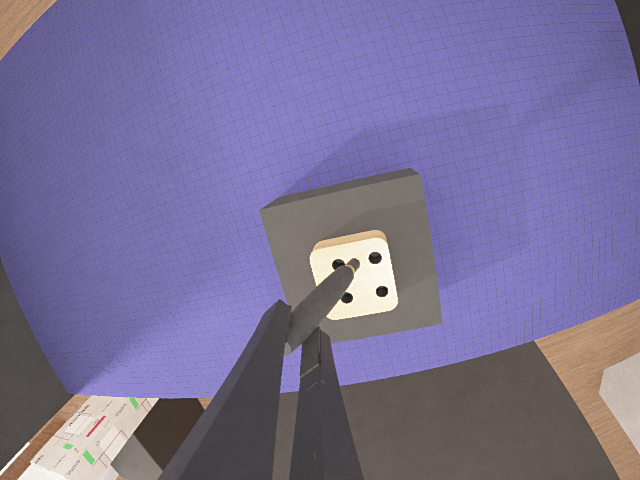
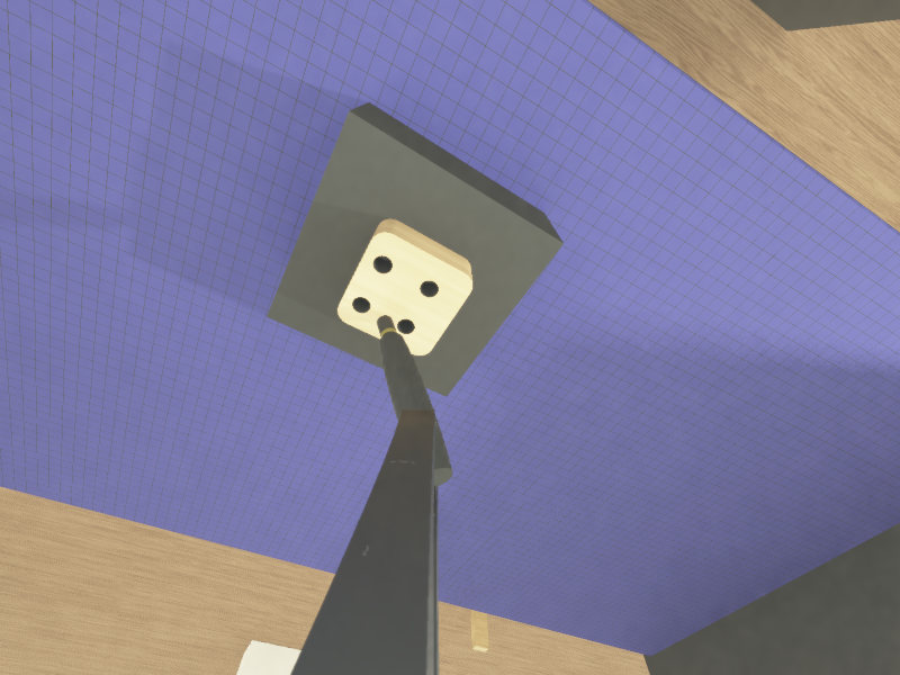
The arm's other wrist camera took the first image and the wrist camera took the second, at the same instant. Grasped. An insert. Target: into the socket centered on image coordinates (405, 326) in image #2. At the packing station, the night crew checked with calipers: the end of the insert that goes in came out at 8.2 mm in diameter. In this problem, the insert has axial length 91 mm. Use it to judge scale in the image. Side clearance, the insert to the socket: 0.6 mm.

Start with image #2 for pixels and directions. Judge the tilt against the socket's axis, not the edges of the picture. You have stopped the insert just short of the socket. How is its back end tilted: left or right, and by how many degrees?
Right, 20°
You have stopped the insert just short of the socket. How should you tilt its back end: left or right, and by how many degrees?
Left, 20°
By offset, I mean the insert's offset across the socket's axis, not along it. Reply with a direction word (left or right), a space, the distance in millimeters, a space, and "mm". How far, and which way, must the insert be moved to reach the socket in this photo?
right 11.3 mm
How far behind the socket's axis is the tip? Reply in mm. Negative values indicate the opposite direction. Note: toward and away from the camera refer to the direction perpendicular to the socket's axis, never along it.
-2.8
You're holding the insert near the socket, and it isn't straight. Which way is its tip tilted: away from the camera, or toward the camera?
toward
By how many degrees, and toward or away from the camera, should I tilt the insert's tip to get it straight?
4 degrees, away from the camera.
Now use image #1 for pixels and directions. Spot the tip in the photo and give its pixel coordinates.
[355, 263]
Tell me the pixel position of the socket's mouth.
[338, 265]
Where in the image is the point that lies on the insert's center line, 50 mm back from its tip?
[320, 301]
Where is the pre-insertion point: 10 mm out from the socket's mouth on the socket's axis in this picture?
[337, 270]
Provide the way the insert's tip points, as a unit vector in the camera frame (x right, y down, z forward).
[0.46, -0.36, 0.81]
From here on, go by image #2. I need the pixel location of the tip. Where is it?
[384, 321]
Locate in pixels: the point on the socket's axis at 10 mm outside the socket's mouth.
[404, 337]
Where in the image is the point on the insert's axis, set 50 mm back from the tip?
[408, 393]
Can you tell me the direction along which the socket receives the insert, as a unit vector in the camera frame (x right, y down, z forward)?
[0.00, -0.54, 0.84]
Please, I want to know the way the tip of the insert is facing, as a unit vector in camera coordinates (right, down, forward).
[-0.31, -0.64, 0.70]
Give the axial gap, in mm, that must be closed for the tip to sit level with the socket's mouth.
3.7 mm
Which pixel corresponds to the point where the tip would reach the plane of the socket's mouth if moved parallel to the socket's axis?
[385, 317]
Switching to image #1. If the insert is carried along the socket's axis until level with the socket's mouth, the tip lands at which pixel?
[355, 261]
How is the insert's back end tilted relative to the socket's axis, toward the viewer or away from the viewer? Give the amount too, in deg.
Away, 9°
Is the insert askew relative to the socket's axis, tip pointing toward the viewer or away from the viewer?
Toward
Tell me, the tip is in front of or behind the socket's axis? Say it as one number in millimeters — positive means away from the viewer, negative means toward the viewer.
-4.7
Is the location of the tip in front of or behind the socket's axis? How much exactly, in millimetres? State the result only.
In front, 4.7 mm
